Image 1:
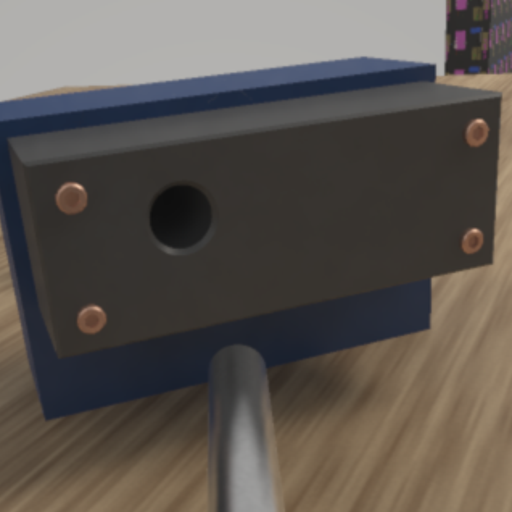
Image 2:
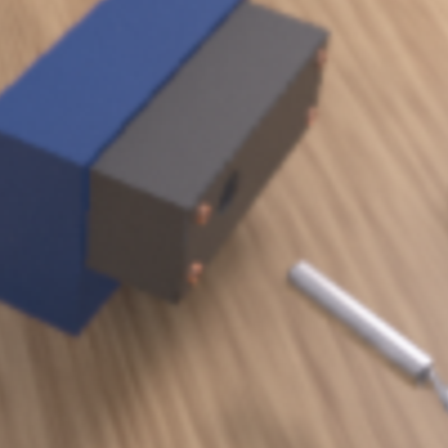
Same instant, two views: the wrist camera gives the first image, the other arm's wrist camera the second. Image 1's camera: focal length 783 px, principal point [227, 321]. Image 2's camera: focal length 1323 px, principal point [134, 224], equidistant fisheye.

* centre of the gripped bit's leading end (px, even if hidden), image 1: [237, 368]
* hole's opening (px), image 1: [182, 218]
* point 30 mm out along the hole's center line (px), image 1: [259, 281]
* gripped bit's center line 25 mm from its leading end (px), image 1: [243, 478]
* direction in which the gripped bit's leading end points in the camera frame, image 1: [-0.01, -0.40, 0.92]
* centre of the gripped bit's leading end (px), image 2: [293, 273]
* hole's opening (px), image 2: [229, 191]
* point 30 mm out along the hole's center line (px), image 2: [355, 243]
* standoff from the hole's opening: 18 mm
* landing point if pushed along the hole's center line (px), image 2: [222, 244]
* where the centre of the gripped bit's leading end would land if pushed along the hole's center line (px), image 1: [197, 322]

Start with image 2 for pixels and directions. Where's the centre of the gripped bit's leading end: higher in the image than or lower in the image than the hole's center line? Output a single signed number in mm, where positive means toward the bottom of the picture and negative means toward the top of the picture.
11

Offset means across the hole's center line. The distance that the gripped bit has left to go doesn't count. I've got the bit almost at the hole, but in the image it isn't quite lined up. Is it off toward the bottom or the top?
bottom

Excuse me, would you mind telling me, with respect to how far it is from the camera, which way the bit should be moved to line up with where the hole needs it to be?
Nearer the camera

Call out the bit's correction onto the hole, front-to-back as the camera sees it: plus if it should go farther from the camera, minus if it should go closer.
-12 mm

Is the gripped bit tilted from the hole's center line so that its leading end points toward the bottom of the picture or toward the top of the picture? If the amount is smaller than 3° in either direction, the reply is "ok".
up

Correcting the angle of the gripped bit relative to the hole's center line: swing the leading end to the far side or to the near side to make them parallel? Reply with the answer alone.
near side
